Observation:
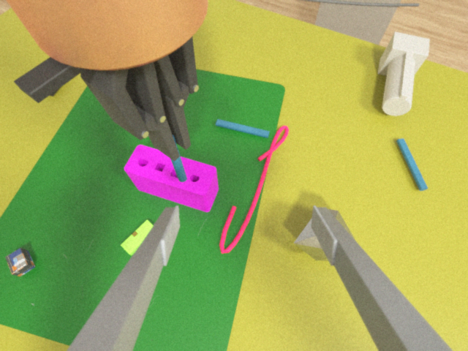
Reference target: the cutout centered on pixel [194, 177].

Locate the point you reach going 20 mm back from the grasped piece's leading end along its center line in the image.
(179, 168)
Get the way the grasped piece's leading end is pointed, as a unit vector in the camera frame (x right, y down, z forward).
[0.00, 0.47, 0.88]
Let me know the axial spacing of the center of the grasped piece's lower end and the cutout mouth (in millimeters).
15.3
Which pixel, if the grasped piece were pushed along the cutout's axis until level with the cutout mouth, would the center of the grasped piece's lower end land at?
(185, 184)
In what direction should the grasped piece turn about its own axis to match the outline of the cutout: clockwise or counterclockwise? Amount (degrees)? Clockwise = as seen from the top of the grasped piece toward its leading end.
Unclear from this view: probably between 2.0 degrees clockwise and 29.0 degrees counterclockwise. I'd look again from closer, or from another side.
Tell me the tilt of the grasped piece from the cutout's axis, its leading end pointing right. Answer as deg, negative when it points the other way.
0.0
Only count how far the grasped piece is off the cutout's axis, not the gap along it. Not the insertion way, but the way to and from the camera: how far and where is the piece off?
4.7 mm too close to the camera
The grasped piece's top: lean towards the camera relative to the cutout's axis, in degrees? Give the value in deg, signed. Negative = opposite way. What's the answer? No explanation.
0.0
